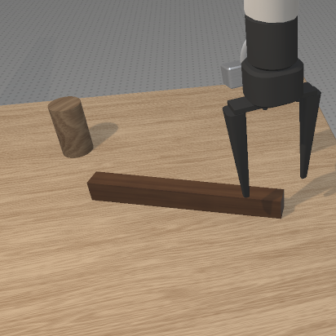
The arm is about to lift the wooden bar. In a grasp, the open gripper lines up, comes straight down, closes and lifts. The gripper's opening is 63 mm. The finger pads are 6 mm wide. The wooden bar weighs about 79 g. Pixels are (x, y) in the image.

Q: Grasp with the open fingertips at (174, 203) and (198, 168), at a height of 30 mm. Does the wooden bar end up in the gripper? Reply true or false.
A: false
